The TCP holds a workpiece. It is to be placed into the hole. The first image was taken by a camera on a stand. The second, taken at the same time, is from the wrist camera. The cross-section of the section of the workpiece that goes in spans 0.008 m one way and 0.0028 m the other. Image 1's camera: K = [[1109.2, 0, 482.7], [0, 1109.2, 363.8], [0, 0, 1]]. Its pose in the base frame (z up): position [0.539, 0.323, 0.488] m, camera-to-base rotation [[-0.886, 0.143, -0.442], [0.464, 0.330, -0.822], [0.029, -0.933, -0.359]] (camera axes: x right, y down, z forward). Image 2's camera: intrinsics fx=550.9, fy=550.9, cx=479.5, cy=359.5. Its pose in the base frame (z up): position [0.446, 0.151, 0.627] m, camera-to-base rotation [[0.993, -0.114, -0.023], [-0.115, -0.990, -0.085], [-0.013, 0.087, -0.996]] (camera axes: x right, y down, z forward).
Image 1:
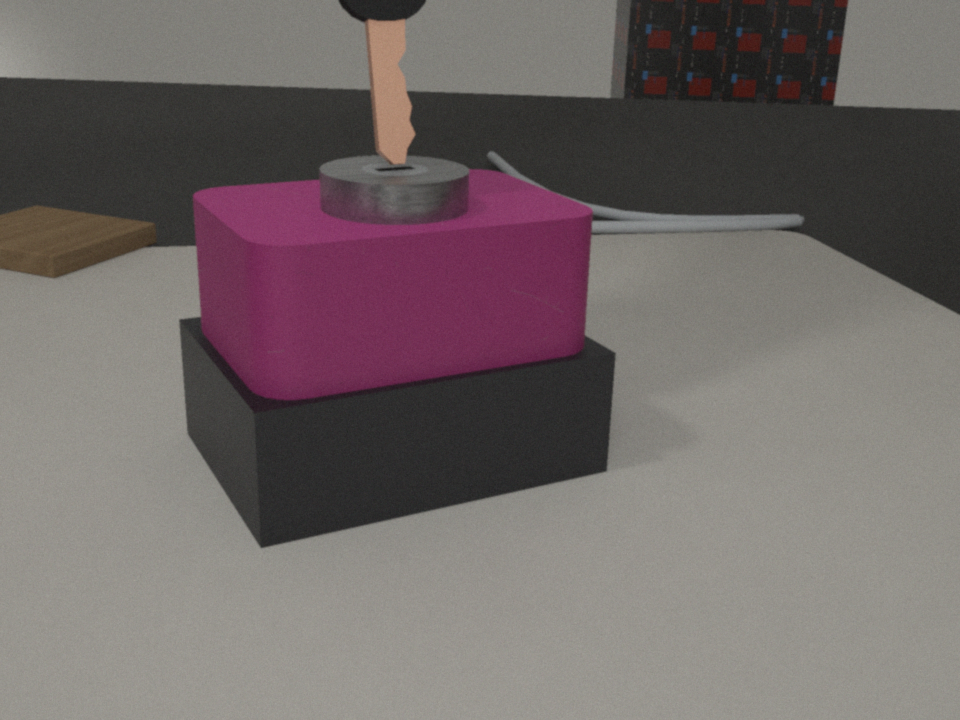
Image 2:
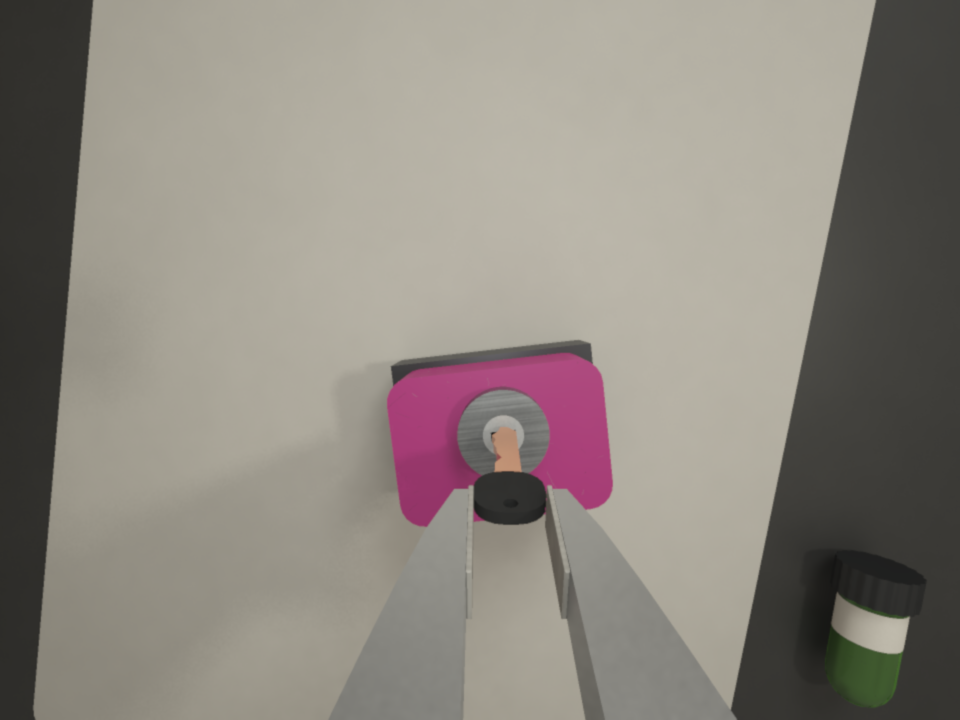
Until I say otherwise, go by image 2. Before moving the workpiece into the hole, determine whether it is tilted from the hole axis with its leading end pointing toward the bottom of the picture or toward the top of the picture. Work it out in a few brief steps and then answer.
Leading end at [503, 430]
30 mm back along its center line: [507, 479]
If it were straight, that would be at [506, 453]
The difference has a component of 26.7 px toward the bottom of the picture
At about 3.44 px/mm, that's 26.7 / 3.44 = 7.8 mm
Its tail end leans asin(7.8 / 30) = 15° that way, so its leading end points toward the top of the picture
=> up
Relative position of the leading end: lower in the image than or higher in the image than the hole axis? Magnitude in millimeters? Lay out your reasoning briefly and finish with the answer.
Leading end at [503, 430], hole at [503, 435]
Gap along the axis ≈ 1.4 mm
Pushed straight in, it lands at [503, 429]
Its miss has a component of 5.8 px toward the top of the picture
Scale that way ≈ 2.89 px/mm
Offset = 5.8 / 2.89 = 2.0 mm
=> higher, 2.0 mm
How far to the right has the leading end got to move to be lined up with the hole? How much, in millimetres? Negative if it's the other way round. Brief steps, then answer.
Leading end at [503, 430], hole at [503, 435]
Gap along the axis ≈ 1.4 mm
Pushed straight in, it lands at [503, 429]
Its miss has a component of 0.0 px to the right
Scale that way ≈ 2.94 px/mm
Offset = 0.0 / 2.94 = 0.0 mm
=> 0.0
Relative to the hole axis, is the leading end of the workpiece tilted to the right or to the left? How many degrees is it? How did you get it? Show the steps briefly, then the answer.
Leading end at [503, 430]
30 mm back along its center line: [507, 479]
If it were straight, that would be at [506, 453]
The difference has a component of 1.3 px to the right
At about 3.51 px/mm, that's 1.3 / 3.51 = 0.4 mm
Its tail end leans asin(0.4 / 30) = 1° that way, so its leading end points to the left
=> left, 1 deg
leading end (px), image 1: [397, 164]
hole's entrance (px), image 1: [394, 169]
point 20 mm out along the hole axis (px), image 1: [394, 71]
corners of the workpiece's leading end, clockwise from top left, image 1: [390, 164], [393, 163], [404, 163], [401, 164]
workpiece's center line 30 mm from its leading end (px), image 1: [384, 16]
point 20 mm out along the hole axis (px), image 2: [505, 450]
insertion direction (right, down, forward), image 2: [0.01, -0.09, 1.00]
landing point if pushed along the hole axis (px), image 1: [397, 170]
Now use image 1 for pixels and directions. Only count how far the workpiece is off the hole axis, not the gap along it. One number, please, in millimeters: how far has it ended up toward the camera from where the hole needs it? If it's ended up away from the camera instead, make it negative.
+1.9 mm
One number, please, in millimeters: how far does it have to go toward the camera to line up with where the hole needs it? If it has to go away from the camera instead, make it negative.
-1.9 mm
